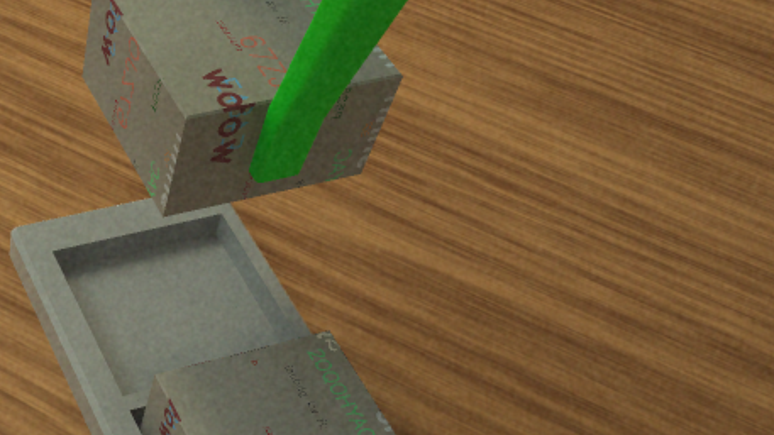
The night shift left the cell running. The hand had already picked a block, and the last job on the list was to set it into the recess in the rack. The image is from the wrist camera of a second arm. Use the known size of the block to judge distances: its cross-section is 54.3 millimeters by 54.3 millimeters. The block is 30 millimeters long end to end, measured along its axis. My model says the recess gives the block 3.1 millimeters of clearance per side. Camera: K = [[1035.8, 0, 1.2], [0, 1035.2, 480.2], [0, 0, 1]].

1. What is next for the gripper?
It's lined up and straight, so guide it straight in.
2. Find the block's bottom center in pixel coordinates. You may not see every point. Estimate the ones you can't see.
(217, 125)
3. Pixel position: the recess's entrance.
(175, 298)
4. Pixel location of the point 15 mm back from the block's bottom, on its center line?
(230, 75)
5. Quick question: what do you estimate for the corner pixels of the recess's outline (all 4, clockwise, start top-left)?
(52, 251), (221, 213), (305, 349), (122, 396)
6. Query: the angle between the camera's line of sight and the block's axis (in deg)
52
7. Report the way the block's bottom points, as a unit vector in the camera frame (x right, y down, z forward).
[-0.04, 0.53, 0.85]
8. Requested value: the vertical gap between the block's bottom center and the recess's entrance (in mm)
67.2
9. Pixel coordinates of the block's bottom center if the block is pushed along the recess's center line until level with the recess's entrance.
(170, 300)
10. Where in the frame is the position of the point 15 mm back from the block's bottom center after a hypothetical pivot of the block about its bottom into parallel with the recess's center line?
(230, 76)
